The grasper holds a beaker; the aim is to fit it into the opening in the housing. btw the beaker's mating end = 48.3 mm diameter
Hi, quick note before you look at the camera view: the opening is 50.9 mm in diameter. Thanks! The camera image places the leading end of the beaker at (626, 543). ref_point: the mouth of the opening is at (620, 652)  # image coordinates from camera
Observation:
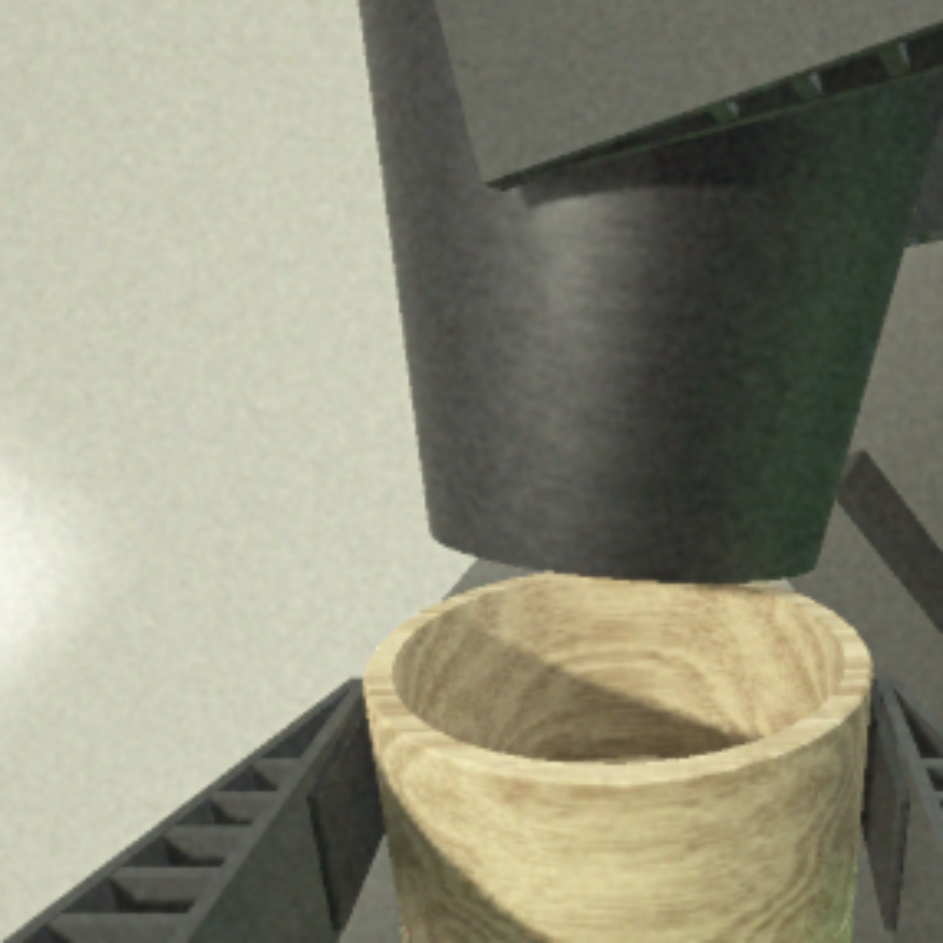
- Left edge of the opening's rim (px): (394, 659)
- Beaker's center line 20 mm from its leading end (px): (637, 378)
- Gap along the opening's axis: 6.2 mm
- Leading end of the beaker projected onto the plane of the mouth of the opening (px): (627, 589)
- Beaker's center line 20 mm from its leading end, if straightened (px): (620, 380)
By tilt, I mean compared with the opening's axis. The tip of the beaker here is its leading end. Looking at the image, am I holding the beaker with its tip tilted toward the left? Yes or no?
Yes
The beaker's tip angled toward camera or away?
toward
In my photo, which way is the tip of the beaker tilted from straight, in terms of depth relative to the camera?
Toward the camera
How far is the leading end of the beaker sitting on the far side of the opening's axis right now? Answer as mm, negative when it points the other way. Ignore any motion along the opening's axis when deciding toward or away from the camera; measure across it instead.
19.4
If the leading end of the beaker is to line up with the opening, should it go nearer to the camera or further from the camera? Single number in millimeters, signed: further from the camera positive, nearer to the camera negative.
-19.4
